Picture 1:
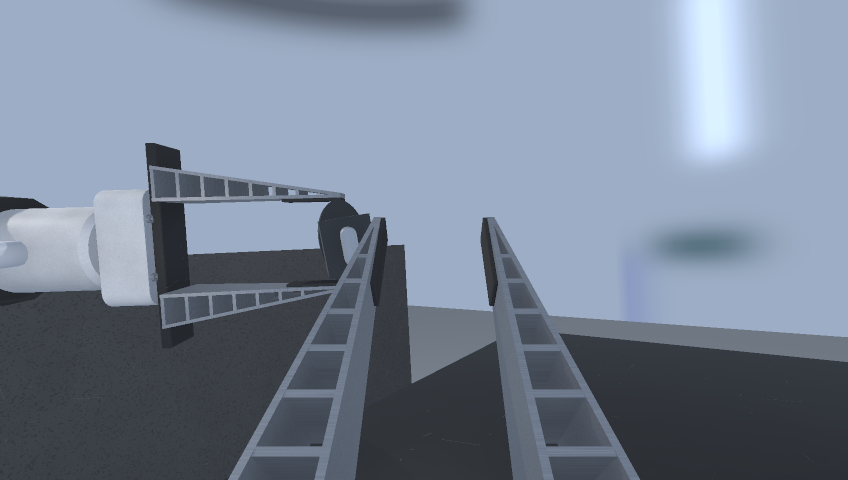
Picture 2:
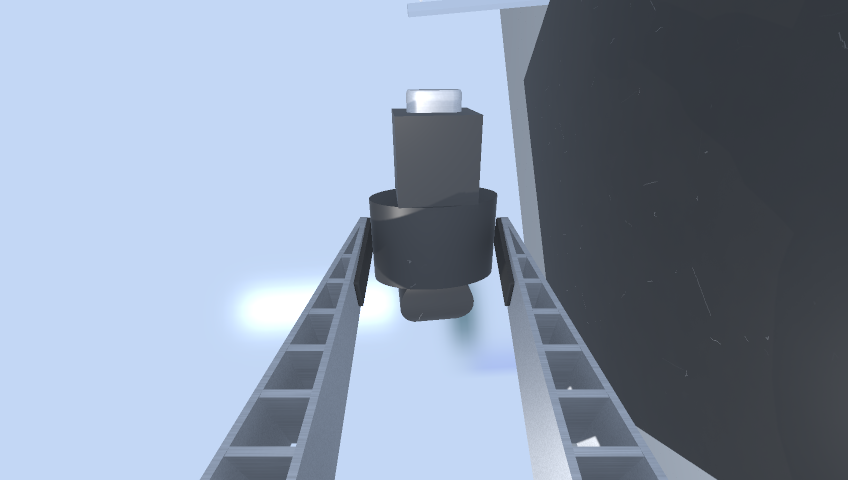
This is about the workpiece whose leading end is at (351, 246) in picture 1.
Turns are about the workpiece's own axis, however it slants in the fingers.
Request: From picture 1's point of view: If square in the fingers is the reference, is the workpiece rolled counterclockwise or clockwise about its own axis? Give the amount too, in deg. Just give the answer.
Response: Counterclockwise, 8°
